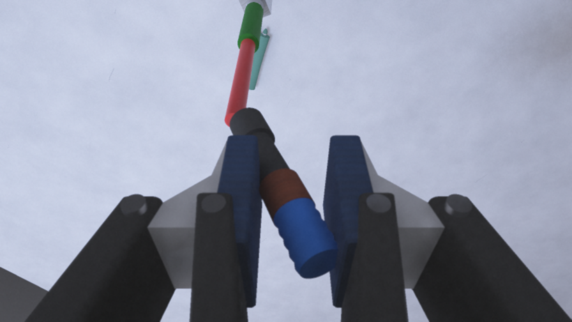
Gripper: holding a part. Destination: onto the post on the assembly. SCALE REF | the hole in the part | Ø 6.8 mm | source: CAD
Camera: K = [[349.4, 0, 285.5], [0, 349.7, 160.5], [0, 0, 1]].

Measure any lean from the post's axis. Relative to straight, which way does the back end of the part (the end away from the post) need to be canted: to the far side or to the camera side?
Far side
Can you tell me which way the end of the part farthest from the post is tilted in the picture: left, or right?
Right
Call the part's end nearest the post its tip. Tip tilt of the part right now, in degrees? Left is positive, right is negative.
+21°
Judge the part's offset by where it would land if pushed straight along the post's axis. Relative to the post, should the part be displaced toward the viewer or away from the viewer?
Away from the viewer
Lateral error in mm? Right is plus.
3.7 mm
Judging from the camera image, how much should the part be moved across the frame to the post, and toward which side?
3.7 mm toward the left
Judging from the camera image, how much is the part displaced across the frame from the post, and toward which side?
3.7 mm toward the right
